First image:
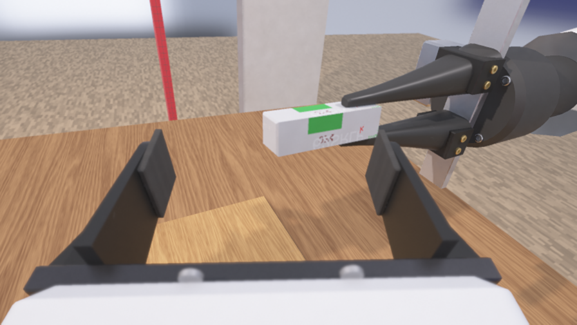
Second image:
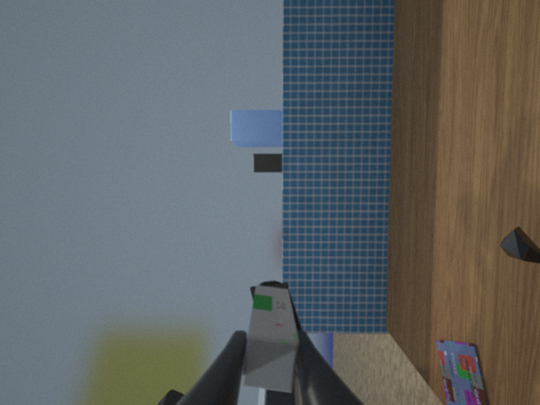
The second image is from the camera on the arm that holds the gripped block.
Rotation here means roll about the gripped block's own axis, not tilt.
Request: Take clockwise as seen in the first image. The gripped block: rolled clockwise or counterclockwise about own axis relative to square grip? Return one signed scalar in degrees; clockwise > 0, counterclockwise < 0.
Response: -7.6

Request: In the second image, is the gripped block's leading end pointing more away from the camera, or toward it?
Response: away

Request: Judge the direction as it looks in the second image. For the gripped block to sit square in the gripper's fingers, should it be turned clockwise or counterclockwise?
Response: counterclockwise
